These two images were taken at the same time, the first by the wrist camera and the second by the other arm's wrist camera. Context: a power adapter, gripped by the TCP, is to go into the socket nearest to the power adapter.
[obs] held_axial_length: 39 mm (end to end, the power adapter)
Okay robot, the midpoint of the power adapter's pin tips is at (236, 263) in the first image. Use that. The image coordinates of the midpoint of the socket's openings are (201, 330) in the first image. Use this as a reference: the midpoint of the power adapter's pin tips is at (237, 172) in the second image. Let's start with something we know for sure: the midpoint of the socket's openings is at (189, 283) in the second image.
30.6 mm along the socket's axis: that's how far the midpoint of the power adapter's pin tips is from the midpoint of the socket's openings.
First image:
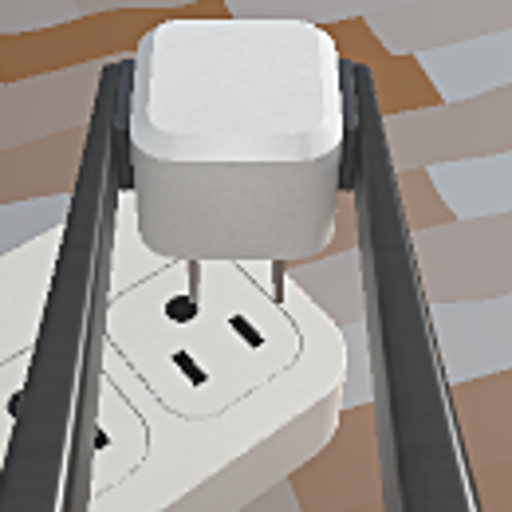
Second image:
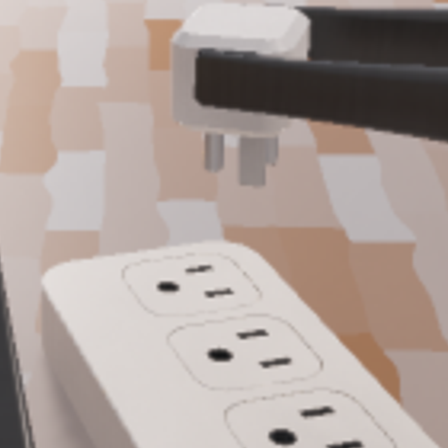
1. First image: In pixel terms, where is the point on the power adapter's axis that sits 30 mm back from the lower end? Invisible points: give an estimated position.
(236, 123)

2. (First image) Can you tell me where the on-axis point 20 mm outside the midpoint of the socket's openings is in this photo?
(200, 260)

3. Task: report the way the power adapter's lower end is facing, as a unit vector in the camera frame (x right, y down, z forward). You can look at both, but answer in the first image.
[0.00, 0.73, 0.68]

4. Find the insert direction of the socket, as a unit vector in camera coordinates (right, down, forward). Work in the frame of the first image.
[-0.01, 0.71, 0.71]

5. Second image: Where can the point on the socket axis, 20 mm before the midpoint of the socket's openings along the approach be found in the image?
(193, 214)

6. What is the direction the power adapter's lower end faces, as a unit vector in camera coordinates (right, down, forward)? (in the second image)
[0.09, 0.89, 0.45]

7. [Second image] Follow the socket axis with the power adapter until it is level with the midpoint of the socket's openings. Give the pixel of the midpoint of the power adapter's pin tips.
(229, 279)

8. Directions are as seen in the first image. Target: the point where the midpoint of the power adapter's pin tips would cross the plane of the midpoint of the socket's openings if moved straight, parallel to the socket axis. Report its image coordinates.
(233, 372)

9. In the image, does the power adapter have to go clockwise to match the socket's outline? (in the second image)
No.

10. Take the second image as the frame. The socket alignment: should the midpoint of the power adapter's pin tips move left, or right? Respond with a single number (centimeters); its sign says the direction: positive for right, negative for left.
-0.99

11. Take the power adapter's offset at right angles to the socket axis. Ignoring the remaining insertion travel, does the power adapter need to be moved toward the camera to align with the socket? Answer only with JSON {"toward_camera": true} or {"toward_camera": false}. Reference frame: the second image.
{"toward_camera": true}

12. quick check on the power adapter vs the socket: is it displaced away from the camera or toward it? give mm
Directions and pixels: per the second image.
away from the camera, 3.7 mm

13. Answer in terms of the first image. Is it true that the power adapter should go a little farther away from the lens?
Yes
